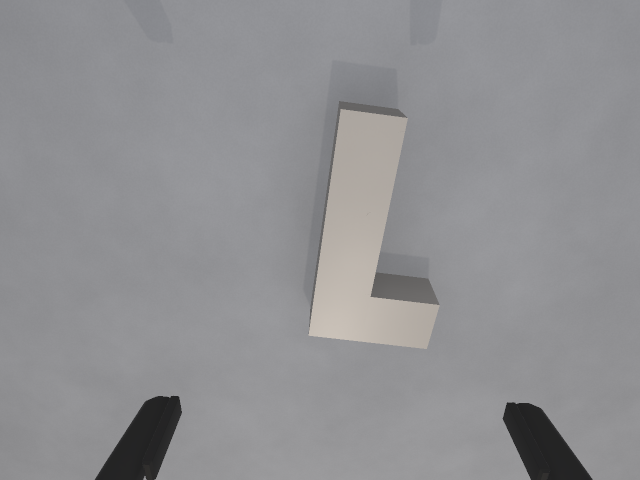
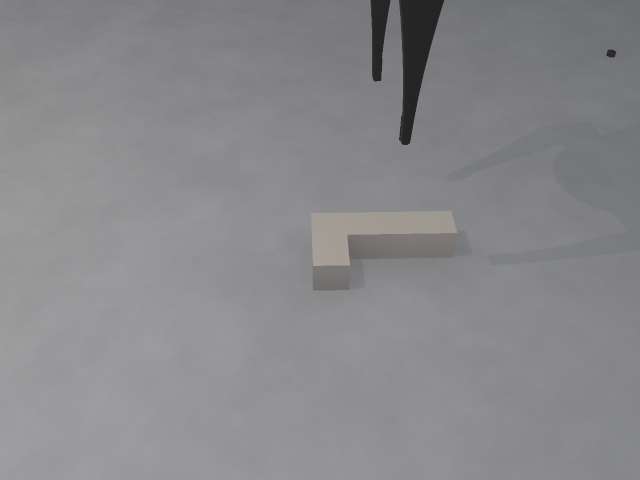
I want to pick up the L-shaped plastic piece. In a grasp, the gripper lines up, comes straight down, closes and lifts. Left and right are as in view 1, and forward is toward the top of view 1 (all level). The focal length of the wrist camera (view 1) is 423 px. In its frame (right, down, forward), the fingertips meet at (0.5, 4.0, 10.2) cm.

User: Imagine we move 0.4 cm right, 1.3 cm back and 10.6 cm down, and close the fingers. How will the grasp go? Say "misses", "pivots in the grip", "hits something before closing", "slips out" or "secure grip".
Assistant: secure grip
